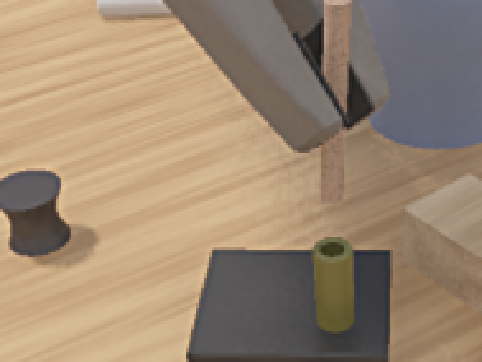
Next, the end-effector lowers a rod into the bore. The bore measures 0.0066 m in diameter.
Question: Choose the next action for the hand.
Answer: Tilt the rod's upper end 4° left and 2° towards the camera, pivoting on its bottom. Then slide it straight in.

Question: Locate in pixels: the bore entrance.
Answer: (332, 248)

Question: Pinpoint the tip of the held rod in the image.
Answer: (331, 197)

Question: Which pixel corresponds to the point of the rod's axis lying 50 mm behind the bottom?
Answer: (337, 6)

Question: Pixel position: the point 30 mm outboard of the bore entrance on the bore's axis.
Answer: (327, 152)

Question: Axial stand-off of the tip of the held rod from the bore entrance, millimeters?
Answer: 17 mm

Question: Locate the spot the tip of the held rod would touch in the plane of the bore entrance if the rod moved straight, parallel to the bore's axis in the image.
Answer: (334, 248)
